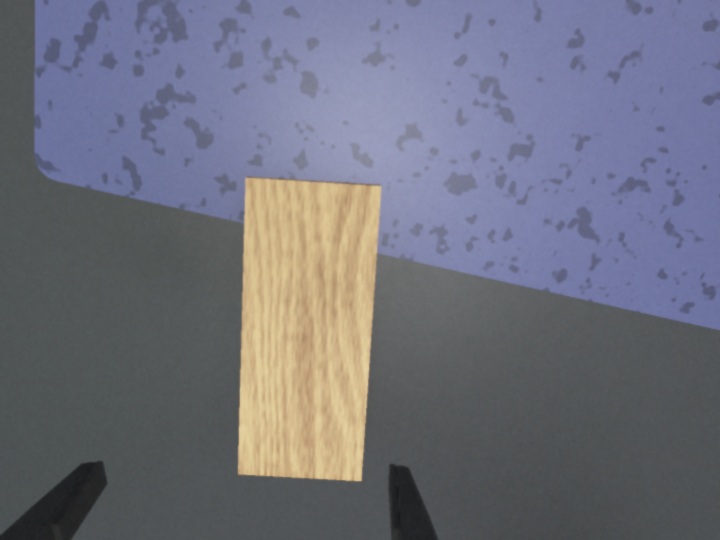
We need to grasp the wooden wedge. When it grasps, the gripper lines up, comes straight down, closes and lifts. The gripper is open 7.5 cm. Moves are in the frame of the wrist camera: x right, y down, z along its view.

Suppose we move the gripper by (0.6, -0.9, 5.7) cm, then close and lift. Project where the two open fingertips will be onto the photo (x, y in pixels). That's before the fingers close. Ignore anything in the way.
(199, 387) and (396, 389)

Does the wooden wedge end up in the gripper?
No
